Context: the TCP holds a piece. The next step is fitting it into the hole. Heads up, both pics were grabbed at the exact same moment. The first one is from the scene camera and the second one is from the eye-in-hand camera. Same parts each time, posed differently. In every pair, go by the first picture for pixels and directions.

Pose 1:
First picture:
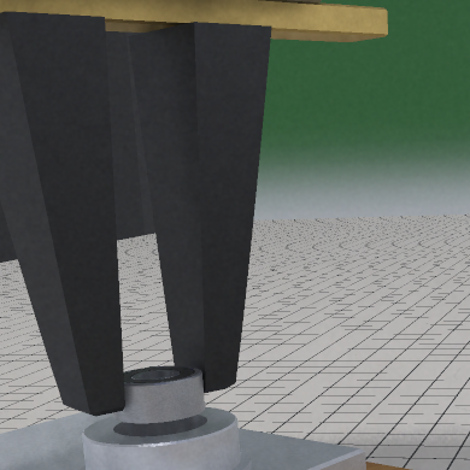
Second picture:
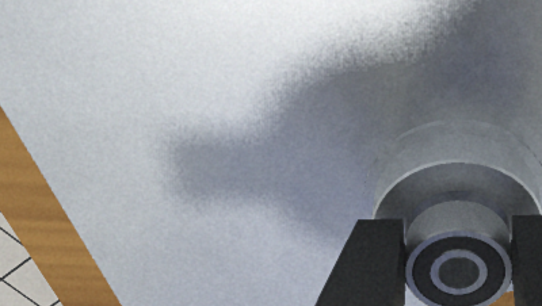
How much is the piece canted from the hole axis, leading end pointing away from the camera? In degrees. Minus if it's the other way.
0
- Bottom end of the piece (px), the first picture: x=159, y=411
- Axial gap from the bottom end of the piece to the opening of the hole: 2 mm

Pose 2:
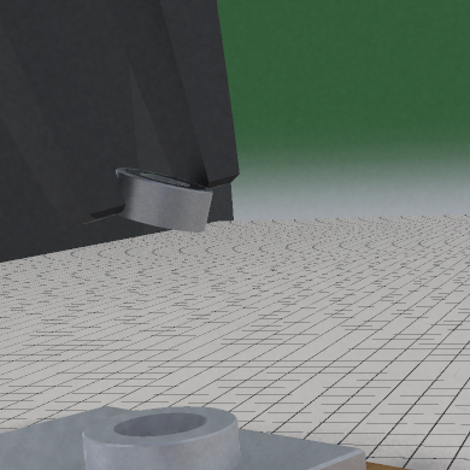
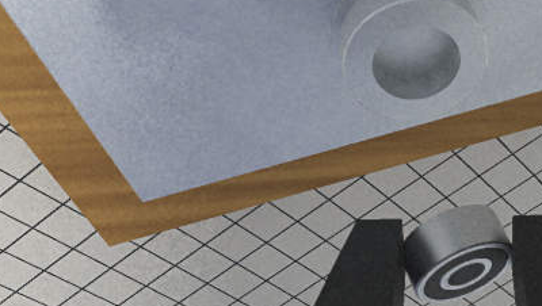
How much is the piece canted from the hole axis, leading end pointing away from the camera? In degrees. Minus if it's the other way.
5
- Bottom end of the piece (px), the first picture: x=157, y=219
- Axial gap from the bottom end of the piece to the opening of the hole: 40 mm

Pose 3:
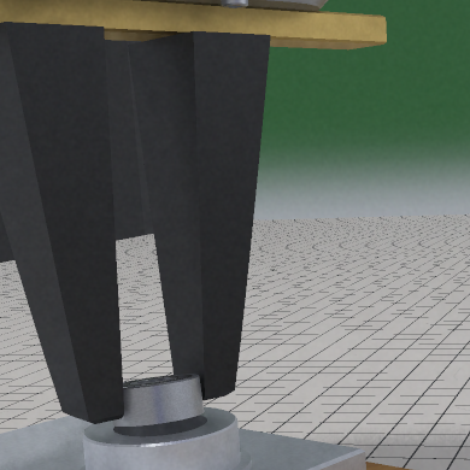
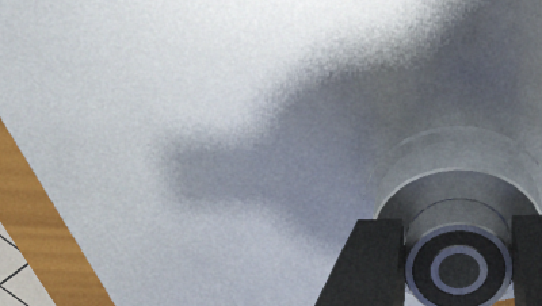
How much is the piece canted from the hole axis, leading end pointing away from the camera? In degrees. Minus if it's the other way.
-7
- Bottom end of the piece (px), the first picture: x=159, y=418
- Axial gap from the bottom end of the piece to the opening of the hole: 1 mm
